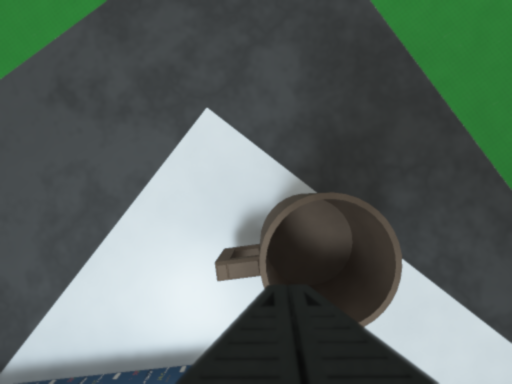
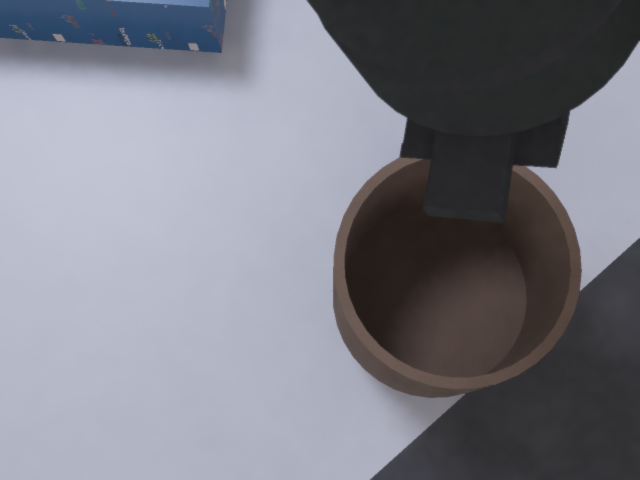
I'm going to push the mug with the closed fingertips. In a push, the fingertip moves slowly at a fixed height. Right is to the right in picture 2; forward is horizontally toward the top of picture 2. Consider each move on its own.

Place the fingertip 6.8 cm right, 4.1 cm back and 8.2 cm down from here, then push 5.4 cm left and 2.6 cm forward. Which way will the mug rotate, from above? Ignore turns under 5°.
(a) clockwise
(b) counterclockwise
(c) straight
b

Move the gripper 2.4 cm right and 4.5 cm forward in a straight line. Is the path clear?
Yes.

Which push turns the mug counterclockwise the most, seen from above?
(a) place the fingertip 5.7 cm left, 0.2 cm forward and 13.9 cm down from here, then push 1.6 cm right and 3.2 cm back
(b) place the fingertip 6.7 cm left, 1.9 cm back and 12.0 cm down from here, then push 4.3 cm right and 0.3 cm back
(a)

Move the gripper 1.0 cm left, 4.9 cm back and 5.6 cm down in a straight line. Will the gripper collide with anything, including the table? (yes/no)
no
